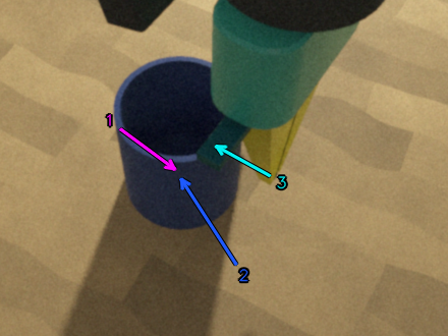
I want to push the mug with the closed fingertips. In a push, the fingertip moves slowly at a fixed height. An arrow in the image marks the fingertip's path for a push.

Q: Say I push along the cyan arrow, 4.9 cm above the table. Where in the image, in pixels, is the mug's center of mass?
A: (187, 144)

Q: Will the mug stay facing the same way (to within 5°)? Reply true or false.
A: true
